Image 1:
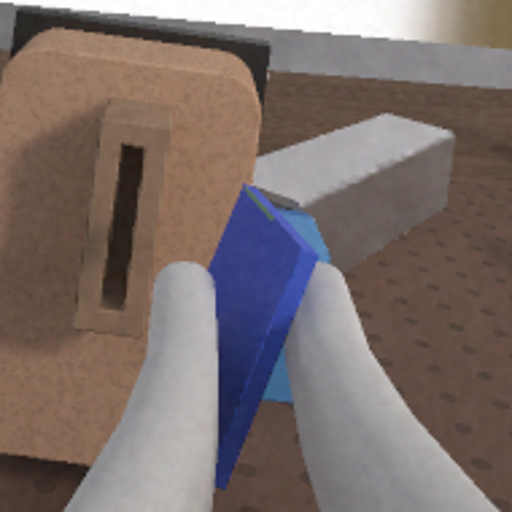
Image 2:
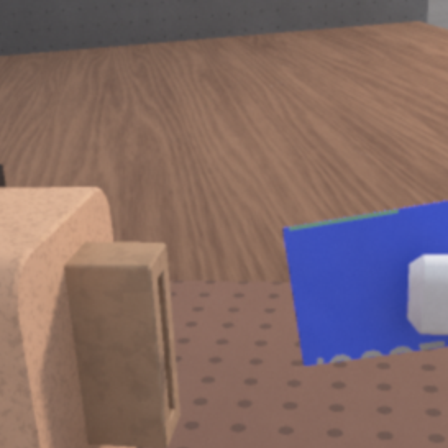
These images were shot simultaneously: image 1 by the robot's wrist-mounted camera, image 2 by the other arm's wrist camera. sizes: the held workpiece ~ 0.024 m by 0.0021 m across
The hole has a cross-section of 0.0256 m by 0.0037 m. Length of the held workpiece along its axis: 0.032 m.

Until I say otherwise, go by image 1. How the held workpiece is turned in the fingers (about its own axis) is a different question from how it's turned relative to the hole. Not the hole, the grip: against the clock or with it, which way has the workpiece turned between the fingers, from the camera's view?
with

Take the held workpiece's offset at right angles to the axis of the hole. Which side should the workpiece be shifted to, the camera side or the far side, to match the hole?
The far side, 2.8 mm.

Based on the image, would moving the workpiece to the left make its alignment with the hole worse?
No

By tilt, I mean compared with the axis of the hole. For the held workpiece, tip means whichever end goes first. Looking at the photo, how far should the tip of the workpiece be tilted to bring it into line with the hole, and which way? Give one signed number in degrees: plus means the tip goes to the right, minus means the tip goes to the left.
7°

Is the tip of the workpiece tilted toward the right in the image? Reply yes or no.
no

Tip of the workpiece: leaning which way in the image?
Left

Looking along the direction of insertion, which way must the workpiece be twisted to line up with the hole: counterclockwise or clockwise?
counterclockwise

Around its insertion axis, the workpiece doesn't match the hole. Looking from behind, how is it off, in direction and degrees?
Clockwise by 17°

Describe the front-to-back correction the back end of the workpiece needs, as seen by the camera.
Leaning away from the camera

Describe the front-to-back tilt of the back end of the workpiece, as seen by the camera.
Leaning toward the camera
